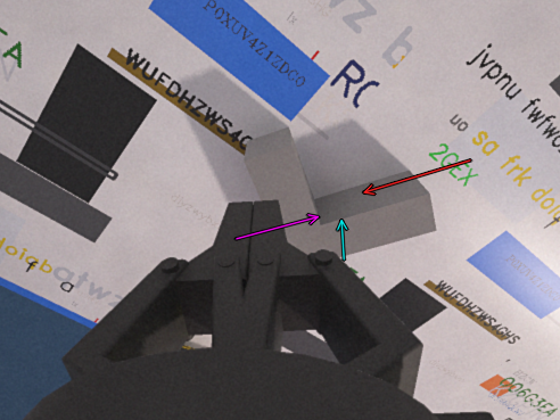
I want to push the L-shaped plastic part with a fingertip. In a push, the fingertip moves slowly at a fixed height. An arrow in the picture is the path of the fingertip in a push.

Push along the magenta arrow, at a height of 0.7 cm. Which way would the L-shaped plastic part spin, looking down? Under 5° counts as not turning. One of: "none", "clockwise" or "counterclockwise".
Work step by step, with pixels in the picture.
The push goes from [236, 238] to [317, 216].
In the picture, it goes mostly right.
The center of mass is at [326, 206]. Projected to the push's height, it's at [324, 199].
The push's line passes below the center of mass.
Pushing right, below the center of mass, turns it counterclockwise.
Answer: counterclockwise
